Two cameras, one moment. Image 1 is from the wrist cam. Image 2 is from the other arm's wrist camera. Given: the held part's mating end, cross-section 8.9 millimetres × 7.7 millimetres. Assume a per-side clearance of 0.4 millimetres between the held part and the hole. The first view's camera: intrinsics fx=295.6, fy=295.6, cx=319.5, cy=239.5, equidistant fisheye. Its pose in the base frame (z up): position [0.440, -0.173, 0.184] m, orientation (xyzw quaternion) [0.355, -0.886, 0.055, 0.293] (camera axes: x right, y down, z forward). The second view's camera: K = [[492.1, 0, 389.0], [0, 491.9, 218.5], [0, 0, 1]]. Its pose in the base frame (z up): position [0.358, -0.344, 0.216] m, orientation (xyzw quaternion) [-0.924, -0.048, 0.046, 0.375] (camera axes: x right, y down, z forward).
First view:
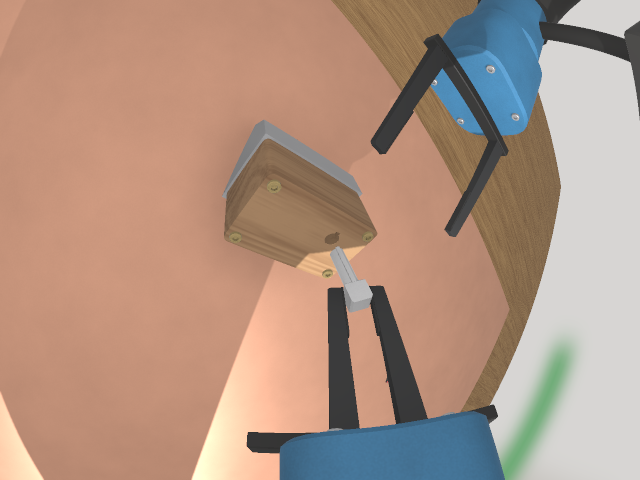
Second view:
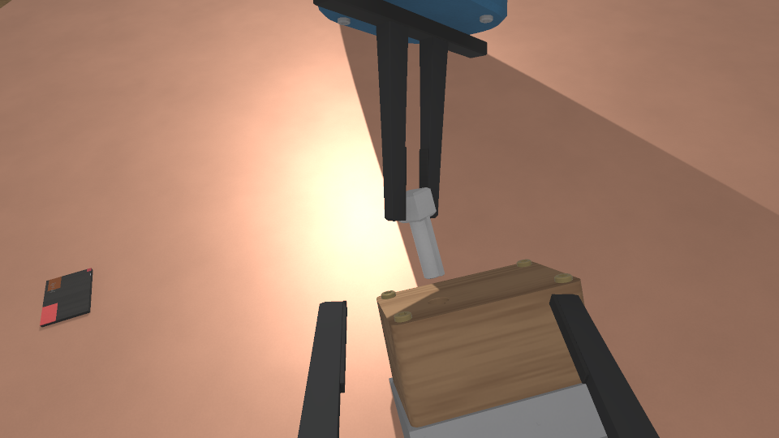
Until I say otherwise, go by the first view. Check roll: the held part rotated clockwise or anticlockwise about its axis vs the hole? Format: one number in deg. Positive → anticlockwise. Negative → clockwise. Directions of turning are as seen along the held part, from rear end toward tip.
39
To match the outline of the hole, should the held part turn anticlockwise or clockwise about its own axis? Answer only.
Clockwise
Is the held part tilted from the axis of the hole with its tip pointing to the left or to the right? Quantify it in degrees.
Left, 6°
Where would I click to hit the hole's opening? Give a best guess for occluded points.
[332, 239]
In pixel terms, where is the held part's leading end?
[336, 252]
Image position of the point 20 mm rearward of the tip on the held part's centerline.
[349, 280]
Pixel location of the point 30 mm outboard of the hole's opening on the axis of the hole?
[345, 280]
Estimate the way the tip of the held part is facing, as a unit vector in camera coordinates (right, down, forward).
[-0.30, -0.67, 0.68]
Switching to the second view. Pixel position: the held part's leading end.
[433, 275]
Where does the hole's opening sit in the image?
[438, 300]
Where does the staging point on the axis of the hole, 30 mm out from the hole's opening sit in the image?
[424, 228]
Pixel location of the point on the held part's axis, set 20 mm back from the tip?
[420, 228]
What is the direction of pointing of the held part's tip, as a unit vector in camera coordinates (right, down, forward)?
[0.27, 0.95, 0.17]
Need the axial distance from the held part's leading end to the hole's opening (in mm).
11 mm
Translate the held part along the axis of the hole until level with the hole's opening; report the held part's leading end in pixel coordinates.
[438, 300]
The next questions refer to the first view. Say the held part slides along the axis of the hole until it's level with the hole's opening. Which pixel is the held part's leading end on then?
[332, 239]
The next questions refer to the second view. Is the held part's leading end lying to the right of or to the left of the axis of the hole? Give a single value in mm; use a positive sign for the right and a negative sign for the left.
0
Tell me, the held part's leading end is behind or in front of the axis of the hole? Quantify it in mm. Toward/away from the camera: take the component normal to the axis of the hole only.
0 mm
